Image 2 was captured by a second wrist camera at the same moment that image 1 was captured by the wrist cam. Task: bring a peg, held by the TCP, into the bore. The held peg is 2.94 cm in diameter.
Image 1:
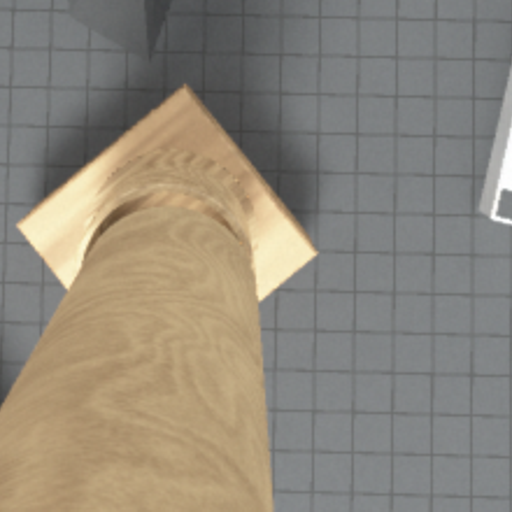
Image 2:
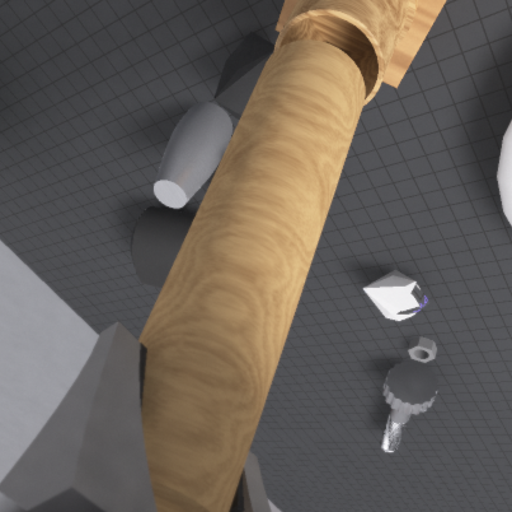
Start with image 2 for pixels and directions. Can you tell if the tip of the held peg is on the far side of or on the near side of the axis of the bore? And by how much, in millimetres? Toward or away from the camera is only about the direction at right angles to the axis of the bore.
Near side, 1 mm
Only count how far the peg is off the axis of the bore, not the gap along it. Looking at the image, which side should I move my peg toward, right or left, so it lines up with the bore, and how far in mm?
Right, 1 mm
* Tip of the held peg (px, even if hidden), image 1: (168, 293)
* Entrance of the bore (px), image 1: (164, 277)
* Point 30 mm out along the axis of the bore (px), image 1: (155, 327)
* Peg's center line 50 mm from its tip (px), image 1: (139, 421)
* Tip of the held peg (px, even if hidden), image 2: (313, 86)
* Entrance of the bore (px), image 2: (327, 66)
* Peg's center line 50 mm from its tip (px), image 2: (263, 213)
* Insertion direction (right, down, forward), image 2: [0.35, -0.81, 0.48]
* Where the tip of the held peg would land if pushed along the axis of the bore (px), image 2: (324, 62)
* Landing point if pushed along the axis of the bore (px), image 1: (171, 276)
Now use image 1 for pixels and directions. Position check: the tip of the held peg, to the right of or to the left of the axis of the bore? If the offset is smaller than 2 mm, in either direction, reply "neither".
neither
